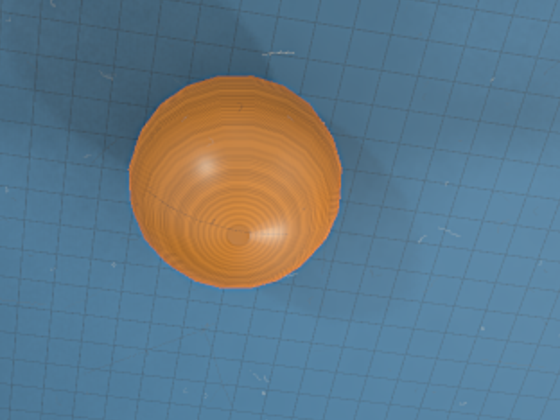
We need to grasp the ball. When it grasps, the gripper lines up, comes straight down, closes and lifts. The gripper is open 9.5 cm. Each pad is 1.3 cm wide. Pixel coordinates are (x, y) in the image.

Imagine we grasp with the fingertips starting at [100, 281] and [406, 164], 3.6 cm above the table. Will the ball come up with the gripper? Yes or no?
Yes
